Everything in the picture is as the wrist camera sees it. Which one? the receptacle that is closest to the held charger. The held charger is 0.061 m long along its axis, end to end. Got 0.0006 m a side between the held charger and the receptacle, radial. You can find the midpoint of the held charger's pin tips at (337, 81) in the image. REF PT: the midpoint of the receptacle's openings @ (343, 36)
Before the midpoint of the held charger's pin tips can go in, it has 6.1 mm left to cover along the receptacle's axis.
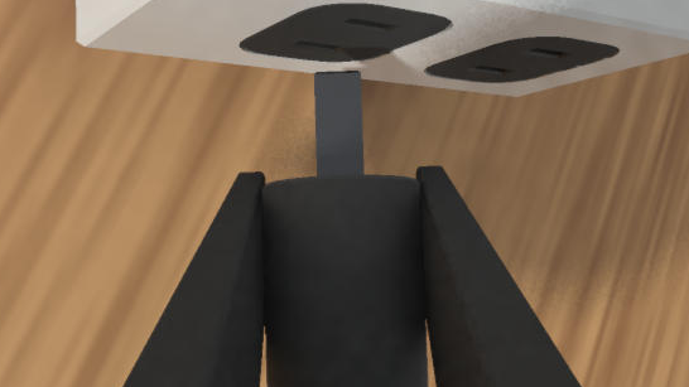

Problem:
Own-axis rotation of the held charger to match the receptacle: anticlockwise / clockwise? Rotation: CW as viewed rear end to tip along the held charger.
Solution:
Clockwise
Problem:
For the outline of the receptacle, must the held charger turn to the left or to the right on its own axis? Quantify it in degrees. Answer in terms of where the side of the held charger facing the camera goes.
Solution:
34° right
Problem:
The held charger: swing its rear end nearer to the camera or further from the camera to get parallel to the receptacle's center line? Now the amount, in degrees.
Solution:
0°
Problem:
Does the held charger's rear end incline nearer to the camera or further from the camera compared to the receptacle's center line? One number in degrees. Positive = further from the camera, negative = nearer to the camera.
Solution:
0
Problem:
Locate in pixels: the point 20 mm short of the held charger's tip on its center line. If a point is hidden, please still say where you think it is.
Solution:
(342, 221)
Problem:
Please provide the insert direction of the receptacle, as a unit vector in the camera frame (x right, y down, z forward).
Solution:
[-0.03, -1.00, 0.09]
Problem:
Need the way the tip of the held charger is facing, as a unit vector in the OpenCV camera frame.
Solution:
[-0.03, -1.00, 0.09]
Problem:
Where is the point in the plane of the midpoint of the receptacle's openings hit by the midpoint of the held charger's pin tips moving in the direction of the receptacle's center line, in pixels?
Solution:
(336, 39)
